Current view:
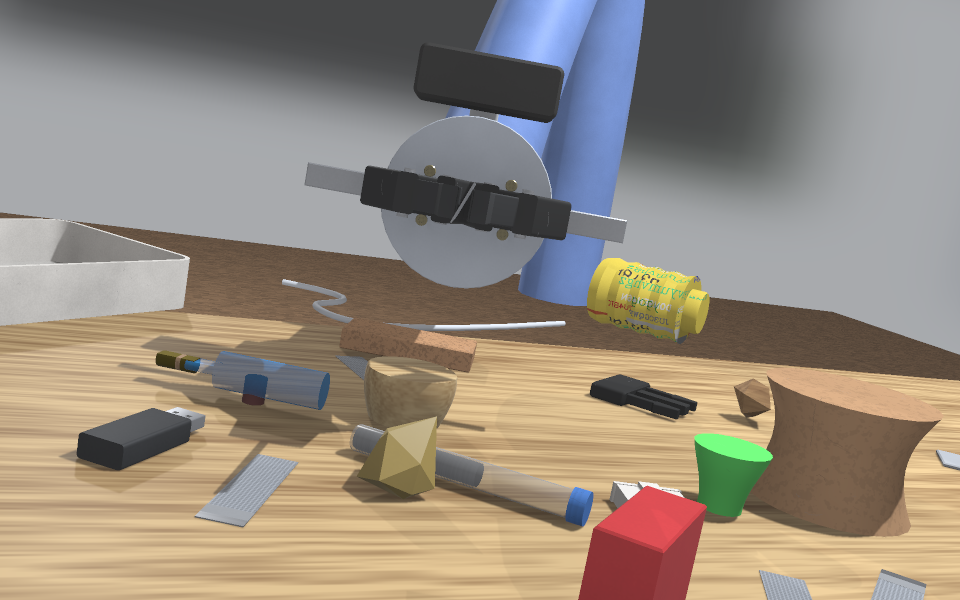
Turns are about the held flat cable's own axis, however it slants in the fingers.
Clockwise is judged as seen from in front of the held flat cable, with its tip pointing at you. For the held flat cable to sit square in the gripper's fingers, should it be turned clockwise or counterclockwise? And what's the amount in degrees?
Counterclockwise, 21 degrees
